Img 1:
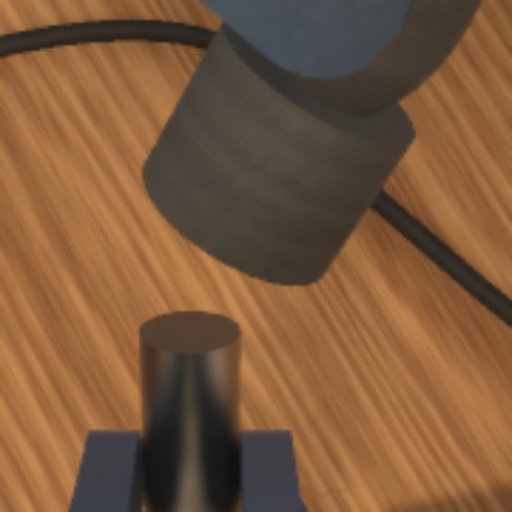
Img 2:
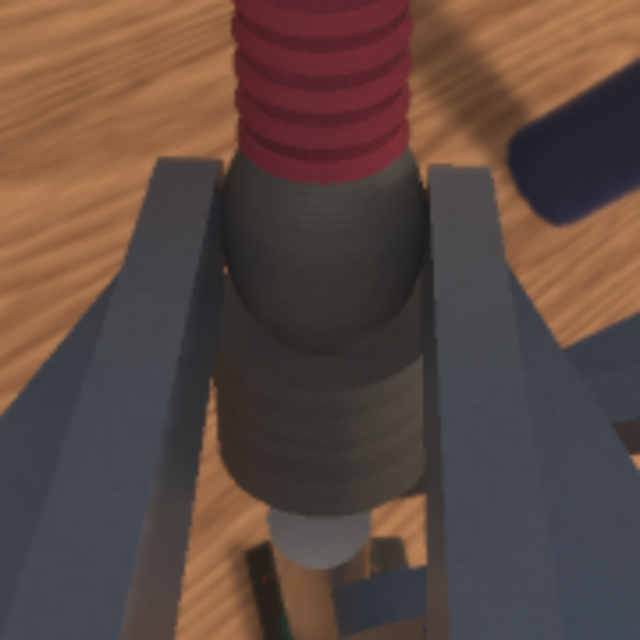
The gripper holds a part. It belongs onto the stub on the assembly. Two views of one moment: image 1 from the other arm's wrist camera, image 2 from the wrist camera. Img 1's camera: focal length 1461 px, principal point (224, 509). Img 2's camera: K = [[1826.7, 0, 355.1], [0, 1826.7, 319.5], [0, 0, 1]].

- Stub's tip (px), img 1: (189, 331)
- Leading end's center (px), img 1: (234, 220)
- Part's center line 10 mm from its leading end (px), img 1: (292, 124)
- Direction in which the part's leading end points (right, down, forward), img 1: [-0.48, 0.69, 0.54]
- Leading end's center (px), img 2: (326, 438)
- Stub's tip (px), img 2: (319, 516)
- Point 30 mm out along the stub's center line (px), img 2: (312, 428)
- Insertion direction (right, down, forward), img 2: [0.00, 0.32, 0.95]
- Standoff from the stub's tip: 11.2 mm
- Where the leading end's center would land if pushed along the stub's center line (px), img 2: (327, 470)
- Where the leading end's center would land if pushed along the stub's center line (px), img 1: (233, 338)

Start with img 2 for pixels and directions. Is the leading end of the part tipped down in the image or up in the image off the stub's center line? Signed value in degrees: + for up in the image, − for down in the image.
-29

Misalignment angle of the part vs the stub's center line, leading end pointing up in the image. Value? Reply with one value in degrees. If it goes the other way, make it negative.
-29

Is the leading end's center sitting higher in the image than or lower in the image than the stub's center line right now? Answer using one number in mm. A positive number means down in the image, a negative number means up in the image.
-4.2

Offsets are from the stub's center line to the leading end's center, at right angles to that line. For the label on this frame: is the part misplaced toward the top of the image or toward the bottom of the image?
Top

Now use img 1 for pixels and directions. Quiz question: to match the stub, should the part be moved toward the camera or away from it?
Away from it

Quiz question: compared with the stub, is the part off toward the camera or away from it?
Toward it
